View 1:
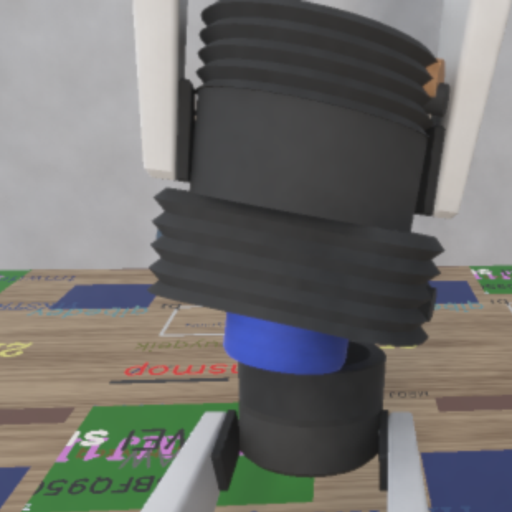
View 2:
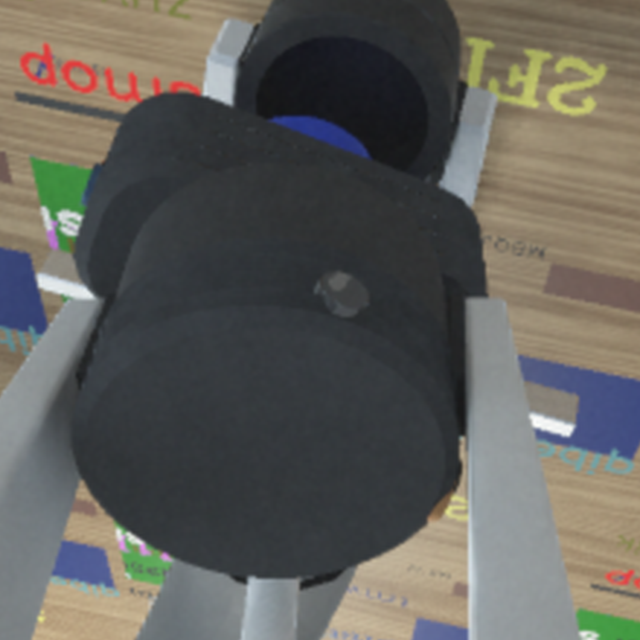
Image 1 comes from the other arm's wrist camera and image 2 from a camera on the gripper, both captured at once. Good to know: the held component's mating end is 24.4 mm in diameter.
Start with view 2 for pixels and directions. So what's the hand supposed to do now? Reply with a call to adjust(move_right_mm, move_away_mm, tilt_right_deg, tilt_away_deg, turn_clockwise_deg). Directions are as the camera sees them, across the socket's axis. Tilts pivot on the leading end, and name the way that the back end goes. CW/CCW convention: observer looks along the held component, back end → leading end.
adjust(3.1, -12.6, -6, 4, 0)

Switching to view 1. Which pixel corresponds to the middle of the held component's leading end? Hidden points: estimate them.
(284, 357)

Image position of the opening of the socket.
(313, 350)

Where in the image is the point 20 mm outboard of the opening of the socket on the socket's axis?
(315, 259)

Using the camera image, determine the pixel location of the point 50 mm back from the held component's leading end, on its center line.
(320, 91)

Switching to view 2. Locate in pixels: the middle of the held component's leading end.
(299, 183)

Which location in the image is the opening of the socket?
(341, 116)

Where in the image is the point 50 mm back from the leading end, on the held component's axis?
(272, 412)

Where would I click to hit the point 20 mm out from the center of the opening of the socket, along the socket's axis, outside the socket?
(319, 192)

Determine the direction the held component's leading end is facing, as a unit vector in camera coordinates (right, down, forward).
[-0.02, -0.60, 0.80]

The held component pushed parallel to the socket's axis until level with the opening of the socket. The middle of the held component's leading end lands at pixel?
(301, 177)

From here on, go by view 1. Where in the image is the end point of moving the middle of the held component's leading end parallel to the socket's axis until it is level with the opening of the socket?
(284, 364)
